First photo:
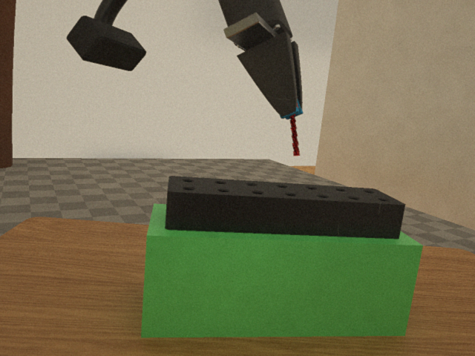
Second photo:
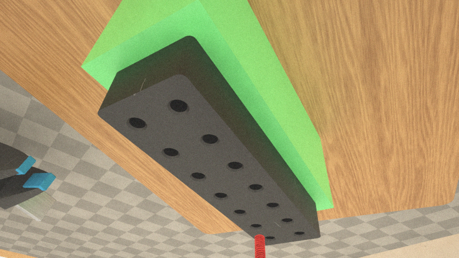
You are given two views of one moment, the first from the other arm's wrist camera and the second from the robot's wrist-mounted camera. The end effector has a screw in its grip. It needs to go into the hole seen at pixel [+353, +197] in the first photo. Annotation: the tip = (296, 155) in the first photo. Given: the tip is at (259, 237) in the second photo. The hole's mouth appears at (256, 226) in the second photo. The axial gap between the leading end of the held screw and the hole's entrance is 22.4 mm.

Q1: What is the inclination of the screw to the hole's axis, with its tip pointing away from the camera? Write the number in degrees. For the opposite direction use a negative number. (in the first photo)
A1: -1.4
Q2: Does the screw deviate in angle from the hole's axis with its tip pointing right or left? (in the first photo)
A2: right
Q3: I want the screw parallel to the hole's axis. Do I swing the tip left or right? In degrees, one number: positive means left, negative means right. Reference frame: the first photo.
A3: +13.6
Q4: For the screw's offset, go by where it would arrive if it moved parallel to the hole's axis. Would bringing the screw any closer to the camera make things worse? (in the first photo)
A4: No
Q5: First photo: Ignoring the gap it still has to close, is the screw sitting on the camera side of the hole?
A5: No
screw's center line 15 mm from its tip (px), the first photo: (294, 133)
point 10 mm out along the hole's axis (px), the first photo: (355, 183)
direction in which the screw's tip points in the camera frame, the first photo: [0.12, 0.99, 0.10]
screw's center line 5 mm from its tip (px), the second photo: (259, 246)
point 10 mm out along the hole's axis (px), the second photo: (256, 242)
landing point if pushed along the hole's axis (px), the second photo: (258, 195)
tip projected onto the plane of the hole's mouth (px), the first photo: (292, 187)
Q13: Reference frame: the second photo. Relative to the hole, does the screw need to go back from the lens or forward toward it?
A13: Back from the lens, 40.8 mm.
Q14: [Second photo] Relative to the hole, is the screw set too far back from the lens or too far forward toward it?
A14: Too far forward toward the lens, 40.8 mm.
